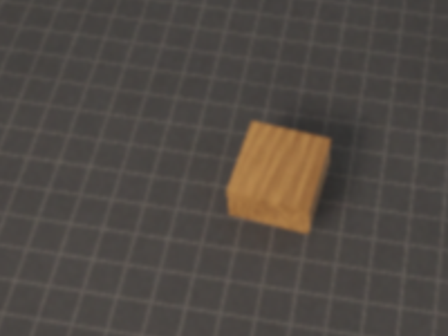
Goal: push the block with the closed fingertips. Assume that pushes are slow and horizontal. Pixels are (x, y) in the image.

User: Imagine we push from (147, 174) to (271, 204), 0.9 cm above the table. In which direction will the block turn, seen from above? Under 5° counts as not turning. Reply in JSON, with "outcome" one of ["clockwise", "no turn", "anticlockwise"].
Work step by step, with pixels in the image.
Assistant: In the image, it goes mostly right.
The center of mass is at (280, 177).
The push's line passes below the center of mass.
Pushing right, below the center of mass, turns it counterclockwise.
Answer: {"outcome": "anticlockwise"}
